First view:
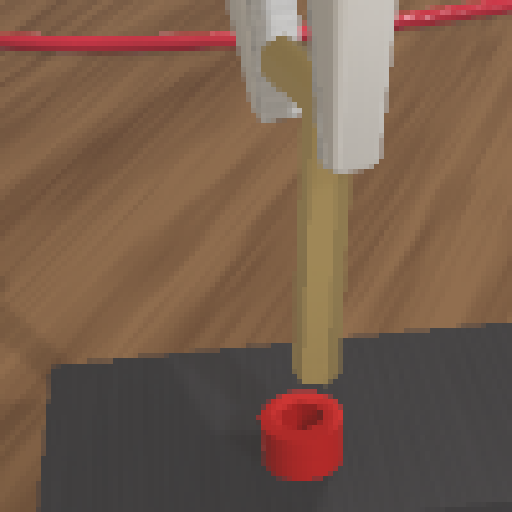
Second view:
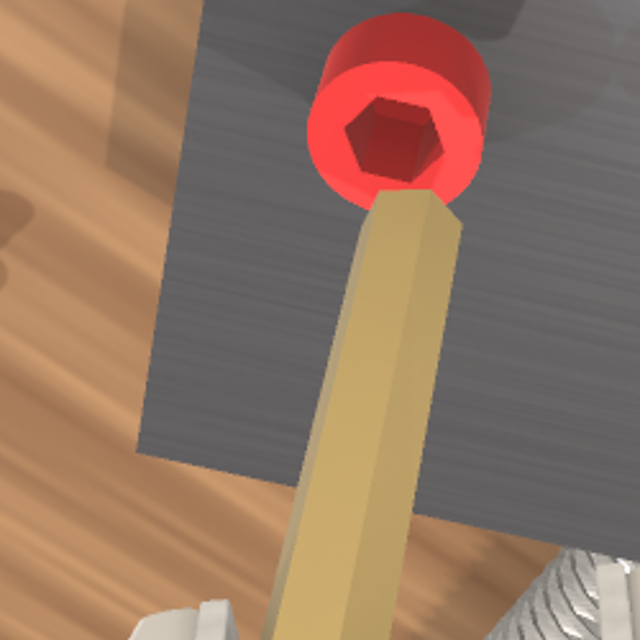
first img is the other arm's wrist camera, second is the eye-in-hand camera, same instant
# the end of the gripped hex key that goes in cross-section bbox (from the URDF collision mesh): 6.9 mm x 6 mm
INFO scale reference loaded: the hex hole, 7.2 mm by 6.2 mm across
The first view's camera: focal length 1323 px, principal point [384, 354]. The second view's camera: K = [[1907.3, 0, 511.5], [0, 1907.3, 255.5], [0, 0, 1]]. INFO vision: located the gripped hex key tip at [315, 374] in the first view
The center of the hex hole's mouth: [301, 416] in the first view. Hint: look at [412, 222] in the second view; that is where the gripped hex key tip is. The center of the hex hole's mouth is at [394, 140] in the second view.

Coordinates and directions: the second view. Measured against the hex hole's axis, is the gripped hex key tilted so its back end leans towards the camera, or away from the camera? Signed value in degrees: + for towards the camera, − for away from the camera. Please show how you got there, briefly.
If it were straight, the gripped hex key would be seen about 33° from end-on
It's seen about 38° from end-on
Its back end leans 38 - 33 = 5° away from the camera, so its leading end points towards the camera
=> -5
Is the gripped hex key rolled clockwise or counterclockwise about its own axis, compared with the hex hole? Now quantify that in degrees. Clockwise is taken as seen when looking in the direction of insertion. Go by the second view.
19° counterclockwise
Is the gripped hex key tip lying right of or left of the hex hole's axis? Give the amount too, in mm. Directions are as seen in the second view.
2.4 mm right
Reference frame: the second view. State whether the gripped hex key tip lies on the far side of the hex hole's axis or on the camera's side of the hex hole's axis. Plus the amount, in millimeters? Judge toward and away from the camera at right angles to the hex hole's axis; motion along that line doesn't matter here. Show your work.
The second view: leading end at [412, 222], hex hole at [394, 140]
The first view: leading end at [315, 374], hex hole at [301, 416]
Let g be the gap along the axis, d the offset away from the second view's camera, and s the offset to the right in the second view
s ≈ 2.4 mm
In the second view it looks 5.1 mm out along the axis: 0.51 g + 0.86 d - 0.02 s = 5.1
In the first view it looks 6.0 mm out along the axis: 0.79 g + 0.04 d + 0.61 s = 6.0
Solving: g = 5.6 mm, d = 2.7 mm
=> 2.7 mm to the far side
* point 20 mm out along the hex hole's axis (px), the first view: [293, 301]
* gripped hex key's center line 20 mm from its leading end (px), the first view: [321, 255]
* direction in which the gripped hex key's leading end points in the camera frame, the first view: [-0.07, 0.82, 0.56]
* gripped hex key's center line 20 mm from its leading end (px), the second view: [369, 425]
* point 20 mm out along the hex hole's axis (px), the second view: [354, 305]
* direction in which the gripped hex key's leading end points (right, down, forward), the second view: [0.09, -0.61, 0.79]
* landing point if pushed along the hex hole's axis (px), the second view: [421, 180]
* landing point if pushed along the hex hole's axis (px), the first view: [317, 404]
